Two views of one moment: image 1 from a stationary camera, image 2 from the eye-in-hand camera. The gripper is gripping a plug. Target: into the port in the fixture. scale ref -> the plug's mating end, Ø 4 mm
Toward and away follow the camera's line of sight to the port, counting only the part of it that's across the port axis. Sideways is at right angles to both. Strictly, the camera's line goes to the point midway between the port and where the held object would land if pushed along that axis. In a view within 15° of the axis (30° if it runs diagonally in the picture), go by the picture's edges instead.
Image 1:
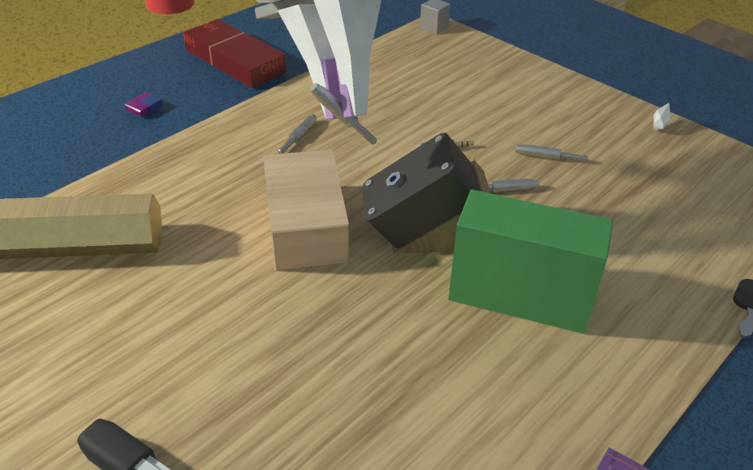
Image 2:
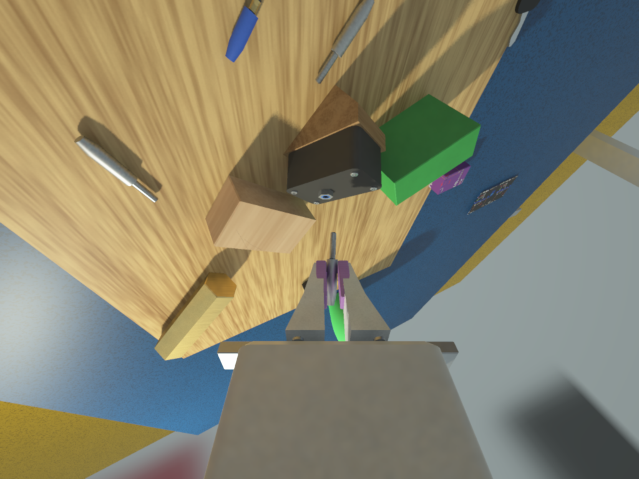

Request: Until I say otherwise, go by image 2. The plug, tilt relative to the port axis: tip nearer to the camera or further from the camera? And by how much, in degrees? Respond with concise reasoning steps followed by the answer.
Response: If it were straight, the plug would be seen about 76° from end-on
It's seen about 81° from end-on
Its tail end leans 81 - 76 = 5° further from the camera, so its tip points nearer to the camera
Answer: nearer, 5°
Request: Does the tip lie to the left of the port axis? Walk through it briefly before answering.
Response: Tip at [333, 232], port at [325, 196]
Gap along the axis ≈ 26.4 mm
Pushed straight in, it lands at [333, 195]
Its miss has a component of 8.2 px to the right
Scale that way ≈ 1.44 px/mm
Offset = 8.2 / 1.44 = 5.7 mm
Answer: no
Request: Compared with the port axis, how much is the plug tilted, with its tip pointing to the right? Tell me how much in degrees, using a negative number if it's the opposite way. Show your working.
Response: Tip at [333, 232]
30 mm back along its center line: [331, 277]
If it were straight, that would be at [332, 277]
The difference has a component of 1.4 px to the left
At about 1.55 px/mm, that's 1.4 / 1.55 = 0.9 mm
Its tail end leans asin(0.9 / 30) = 2° that way, so its tip points to the right
Answer: 2
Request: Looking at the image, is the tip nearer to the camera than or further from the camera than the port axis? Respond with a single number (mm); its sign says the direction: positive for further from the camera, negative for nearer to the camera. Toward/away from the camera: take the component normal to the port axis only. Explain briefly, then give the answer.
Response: Image 2: tip at [333, 232], port at [325, 196]
Image 1: tip at [374, 142], port at [393, 178]
Let g be the gap along the axis, d the offset away from image 2's camera, and s the offset to the right in image 2
s ≈ 5.7 mm
In image 2 it looks 23.1 mm out along the axis: 0.93 g + 0.37 d - 0.01 s = 23.1
In image 1 it looks 6.3 mm across the axis (right is positive): -0.83 d + 0.55 s = 6.3
Solving: g = 26.4 mm, d = -3.8 mm
Answer: -3.8
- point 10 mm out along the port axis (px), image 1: [382, 167]
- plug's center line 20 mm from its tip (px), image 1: [350, 119]
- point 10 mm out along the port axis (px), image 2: [325, 210]
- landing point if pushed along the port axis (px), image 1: [403, 172]
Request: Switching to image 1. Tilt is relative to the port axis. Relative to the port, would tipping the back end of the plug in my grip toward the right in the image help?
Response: Yes
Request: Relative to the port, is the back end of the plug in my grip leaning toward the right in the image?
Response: No
